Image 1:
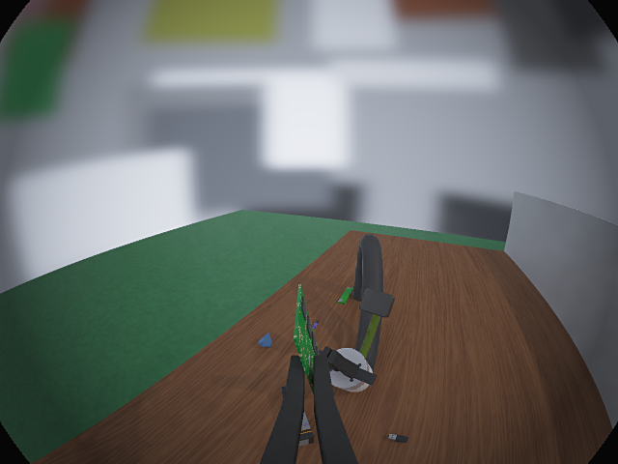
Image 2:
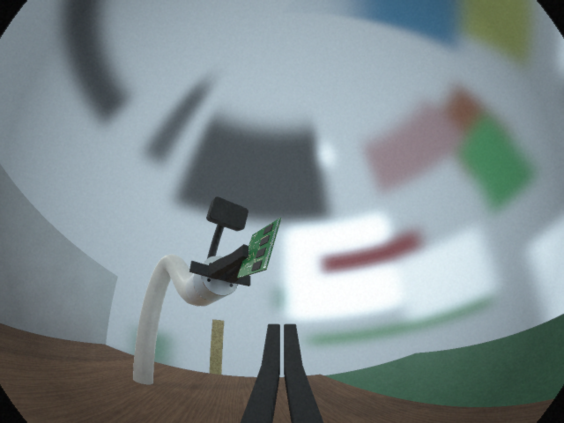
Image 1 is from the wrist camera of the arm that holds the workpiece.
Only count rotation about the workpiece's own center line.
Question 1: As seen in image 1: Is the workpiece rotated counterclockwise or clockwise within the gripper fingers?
Counterclockwise

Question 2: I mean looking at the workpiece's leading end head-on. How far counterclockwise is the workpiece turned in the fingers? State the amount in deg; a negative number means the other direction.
-13
